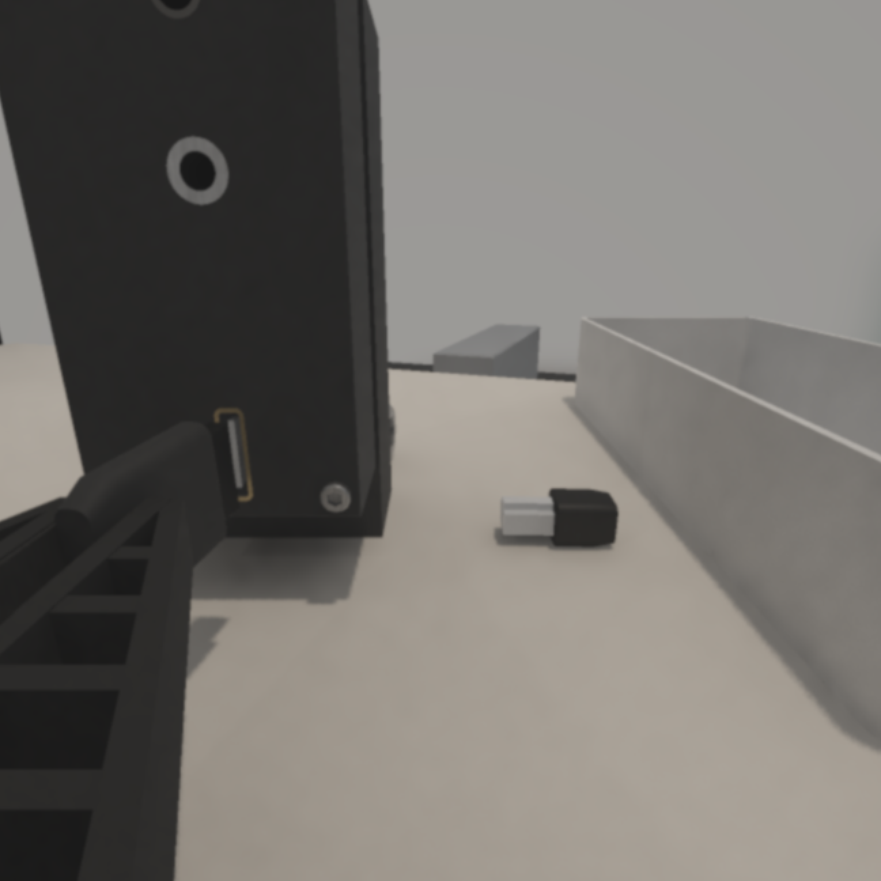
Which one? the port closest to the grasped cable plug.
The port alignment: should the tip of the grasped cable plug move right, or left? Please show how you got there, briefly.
Tip at (225, 466), port at (234, 455)
Gap along the axis ≈ 8.0 mm
Pushed straight in, it lands at (237, 454)
Its miss has a component of 3.3 px right
Scale that way ≈ 4.4 px/mm
Offset = 3.3 / 4.4 = 0.7 mm
Final answer: left
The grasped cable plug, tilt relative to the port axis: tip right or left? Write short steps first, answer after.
Tip at (225, 466)
10 mm back along its center line: (199, 485)
If it were straight, that would be at (207, 484)
The difference has a component of 9.1 px left
At about 5.03 px/mm, that's 9.1 / 5.03 = 1.8 mm
Its back end leans asin(1.8 / 10) = 10° that way, so its tip points right
Final answer: right
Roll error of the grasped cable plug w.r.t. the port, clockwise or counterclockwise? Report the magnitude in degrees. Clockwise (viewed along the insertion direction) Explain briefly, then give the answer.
Across its tip, its midline runs from (218, 421) to (231, 508)
Matched to the port, that would run from (218, 421) to (231, 508)
So it's rolled about 0°
Final answer: 0°
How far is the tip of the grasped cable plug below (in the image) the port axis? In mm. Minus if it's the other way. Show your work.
Tip at (225, 466), port at (234, 455)
Gap along the axis ≈ 8.0 mm
Pushed straight in, it lands at (237, 454)
Its miss has a component of 1.8 px up in the image
Scale that way ≈ 4.18 px/mm
Offset = 1.8 / 4.18 = 0.4 mm
Final answer: -0.4
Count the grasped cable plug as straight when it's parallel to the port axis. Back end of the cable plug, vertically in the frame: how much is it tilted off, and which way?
2°, down
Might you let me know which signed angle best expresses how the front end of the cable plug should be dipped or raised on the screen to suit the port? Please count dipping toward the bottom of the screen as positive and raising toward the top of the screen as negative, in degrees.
+2°
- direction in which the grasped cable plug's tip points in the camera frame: [0.18, -0.38, 0.91]
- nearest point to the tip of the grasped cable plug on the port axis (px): (221, 468)
